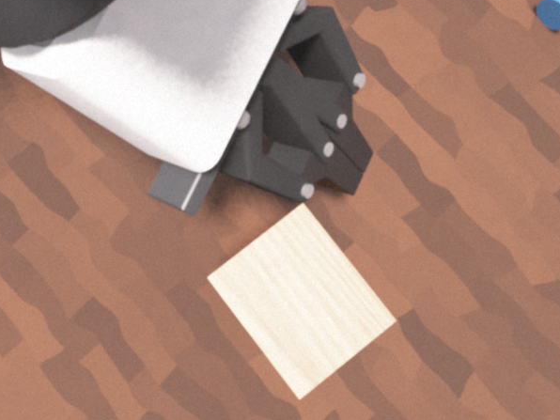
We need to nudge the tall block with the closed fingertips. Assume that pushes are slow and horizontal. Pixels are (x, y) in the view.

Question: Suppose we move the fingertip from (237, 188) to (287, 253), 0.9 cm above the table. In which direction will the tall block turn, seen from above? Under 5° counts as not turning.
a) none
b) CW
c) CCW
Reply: b

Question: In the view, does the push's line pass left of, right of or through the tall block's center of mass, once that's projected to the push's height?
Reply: Right of it

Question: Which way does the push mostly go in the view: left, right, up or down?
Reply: down
